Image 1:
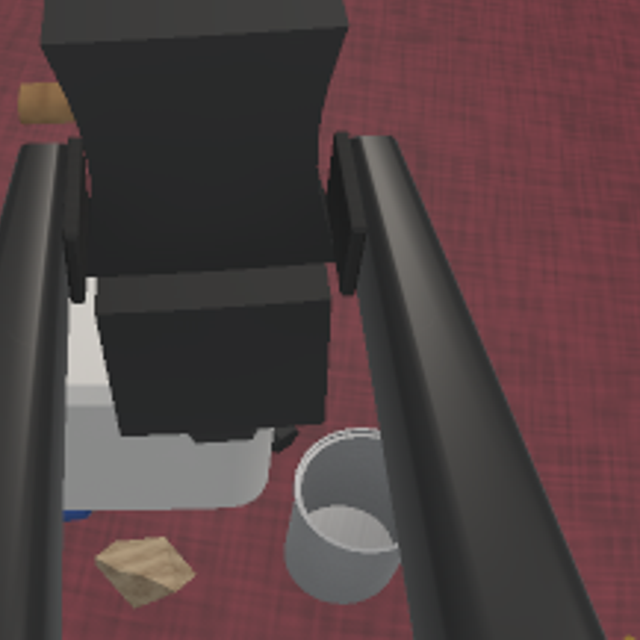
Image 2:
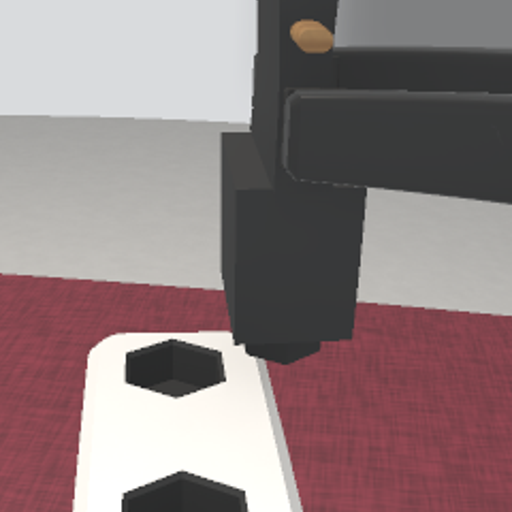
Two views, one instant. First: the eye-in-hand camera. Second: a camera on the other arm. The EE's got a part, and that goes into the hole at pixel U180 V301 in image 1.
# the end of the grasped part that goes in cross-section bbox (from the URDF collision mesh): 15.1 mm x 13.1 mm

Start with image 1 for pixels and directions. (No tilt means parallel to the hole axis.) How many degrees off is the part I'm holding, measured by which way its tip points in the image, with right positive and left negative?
3.5°
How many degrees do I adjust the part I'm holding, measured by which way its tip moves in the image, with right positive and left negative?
-3.5°
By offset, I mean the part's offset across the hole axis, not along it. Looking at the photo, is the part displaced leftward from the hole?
No
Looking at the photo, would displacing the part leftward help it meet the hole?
Yes
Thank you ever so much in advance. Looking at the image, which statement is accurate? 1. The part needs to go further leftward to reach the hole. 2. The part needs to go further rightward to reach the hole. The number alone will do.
1
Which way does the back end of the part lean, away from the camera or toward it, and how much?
Away from the camera, 1.8 degrees.
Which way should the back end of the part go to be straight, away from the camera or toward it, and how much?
Toward the camera, 1.8 degrees.
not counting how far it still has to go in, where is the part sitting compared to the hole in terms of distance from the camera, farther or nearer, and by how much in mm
nearer, 18.4 mm
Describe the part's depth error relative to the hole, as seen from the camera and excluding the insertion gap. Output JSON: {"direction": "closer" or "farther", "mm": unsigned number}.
{"direction": "closer", "mm": 18.4}
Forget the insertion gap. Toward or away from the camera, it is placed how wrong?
Too much toward the camera
